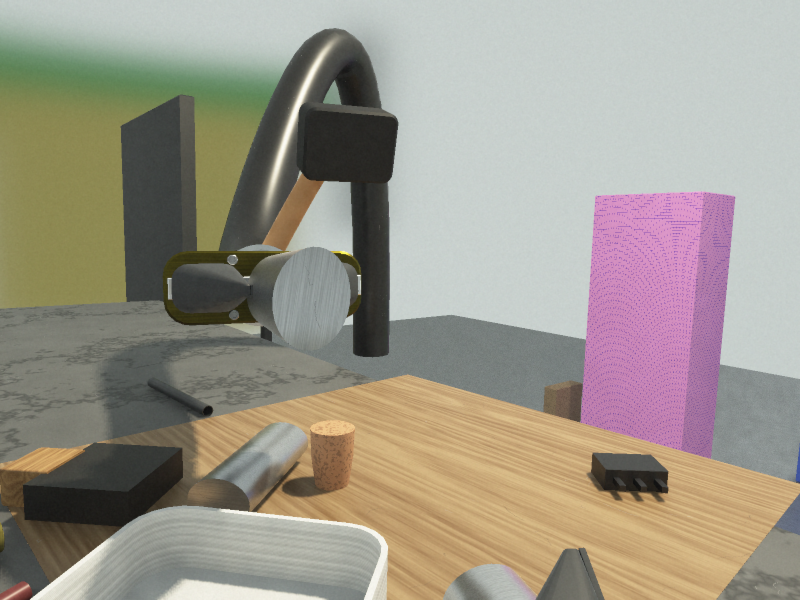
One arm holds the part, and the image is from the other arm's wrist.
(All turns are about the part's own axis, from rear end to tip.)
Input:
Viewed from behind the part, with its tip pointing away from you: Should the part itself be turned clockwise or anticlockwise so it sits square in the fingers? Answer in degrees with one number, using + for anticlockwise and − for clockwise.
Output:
-9.5
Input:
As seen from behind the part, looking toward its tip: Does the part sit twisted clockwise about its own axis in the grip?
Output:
No
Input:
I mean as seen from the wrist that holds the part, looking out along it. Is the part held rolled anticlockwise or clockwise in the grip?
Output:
Anticlockwise
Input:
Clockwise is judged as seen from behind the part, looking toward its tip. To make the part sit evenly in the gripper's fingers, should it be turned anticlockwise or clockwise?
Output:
Clockwise
